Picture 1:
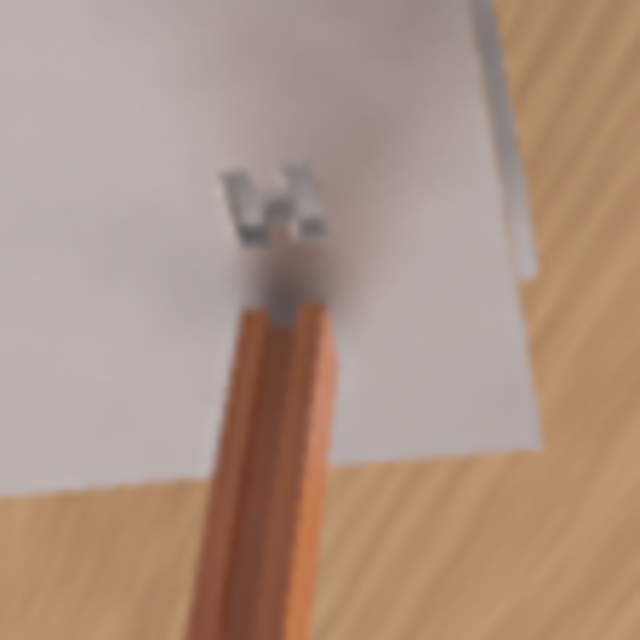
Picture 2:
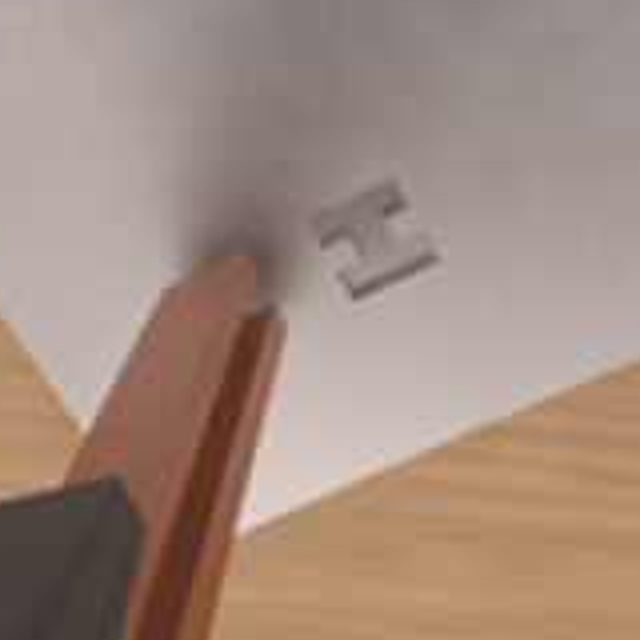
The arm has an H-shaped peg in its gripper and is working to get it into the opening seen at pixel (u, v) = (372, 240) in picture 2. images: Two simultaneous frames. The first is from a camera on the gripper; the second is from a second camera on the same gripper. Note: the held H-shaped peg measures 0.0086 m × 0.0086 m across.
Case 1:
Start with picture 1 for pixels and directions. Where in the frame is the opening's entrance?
(272, 206)
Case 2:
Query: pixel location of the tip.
(290, 334)
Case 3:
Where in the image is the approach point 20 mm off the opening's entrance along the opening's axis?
(251, 341)
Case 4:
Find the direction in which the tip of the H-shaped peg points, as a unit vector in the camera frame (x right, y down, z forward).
[0.13, -0.79, 0.60]
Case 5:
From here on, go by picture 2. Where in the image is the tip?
(227, 305)
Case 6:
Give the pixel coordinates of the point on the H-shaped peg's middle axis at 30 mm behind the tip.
(168, 456)
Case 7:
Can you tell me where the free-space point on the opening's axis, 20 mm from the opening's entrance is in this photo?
(364, 320)
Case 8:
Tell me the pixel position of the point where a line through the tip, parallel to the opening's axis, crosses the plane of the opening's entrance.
(230, 297)
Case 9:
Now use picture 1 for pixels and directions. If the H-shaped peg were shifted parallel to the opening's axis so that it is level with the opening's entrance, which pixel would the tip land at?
(292, 321)
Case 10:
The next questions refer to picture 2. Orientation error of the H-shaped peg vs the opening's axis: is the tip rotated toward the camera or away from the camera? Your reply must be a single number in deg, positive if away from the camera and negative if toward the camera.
0
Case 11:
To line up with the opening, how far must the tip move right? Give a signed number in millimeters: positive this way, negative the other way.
11.5
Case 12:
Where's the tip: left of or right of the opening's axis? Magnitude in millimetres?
Left, 11.5 mm
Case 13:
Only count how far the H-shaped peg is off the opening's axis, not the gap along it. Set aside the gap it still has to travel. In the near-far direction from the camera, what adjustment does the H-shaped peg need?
Move it nearer the camera.
